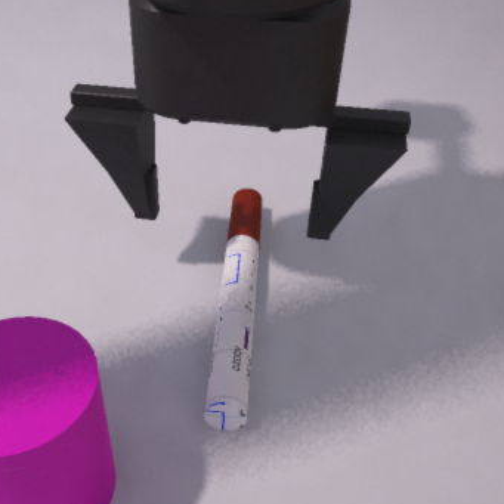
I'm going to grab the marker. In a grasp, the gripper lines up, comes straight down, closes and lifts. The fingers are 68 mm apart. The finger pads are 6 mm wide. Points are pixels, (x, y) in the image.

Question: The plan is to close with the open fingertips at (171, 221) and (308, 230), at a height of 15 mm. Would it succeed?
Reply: No
